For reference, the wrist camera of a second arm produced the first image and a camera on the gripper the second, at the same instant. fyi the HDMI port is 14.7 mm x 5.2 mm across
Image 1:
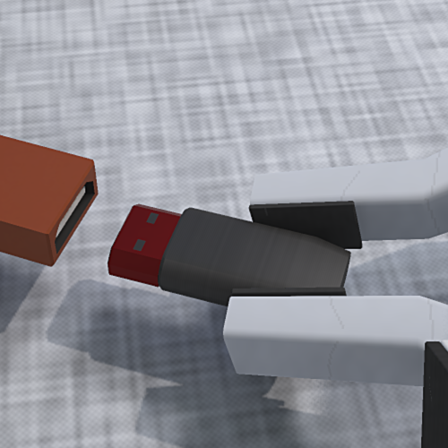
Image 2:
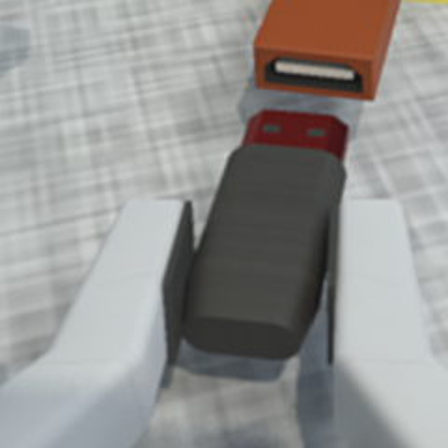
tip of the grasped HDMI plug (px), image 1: (122, 234)
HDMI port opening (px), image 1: (74, 212)
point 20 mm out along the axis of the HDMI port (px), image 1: (186, 244)
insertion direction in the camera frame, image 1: [-0.94, -0.25, 0.24]
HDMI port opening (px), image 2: (313, 74)
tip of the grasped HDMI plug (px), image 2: (299, 122)
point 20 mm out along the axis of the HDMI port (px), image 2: (280, 167)
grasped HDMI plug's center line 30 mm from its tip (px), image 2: (254, 288)
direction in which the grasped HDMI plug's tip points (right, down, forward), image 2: [0.13, -0.56, 0.81]
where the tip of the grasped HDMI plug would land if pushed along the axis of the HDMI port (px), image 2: (312, 85)
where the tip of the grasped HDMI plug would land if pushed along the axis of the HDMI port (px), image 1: (75, 221)
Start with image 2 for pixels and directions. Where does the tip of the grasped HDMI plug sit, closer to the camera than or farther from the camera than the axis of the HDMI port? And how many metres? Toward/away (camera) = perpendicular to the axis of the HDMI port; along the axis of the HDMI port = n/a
farther, 0.002 m
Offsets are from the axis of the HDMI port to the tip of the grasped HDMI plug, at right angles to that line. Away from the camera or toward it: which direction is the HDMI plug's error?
Away from the camera.
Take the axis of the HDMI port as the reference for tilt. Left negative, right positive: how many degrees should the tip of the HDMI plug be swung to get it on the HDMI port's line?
3°
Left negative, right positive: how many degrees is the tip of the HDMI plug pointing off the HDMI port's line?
-3°
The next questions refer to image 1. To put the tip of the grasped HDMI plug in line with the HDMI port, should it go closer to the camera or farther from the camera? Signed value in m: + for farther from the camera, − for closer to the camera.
-0.002
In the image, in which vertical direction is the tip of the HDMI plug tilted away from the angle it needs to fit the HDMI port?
Down
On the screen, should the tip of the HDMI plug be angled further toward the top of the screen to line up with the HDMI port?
Yes
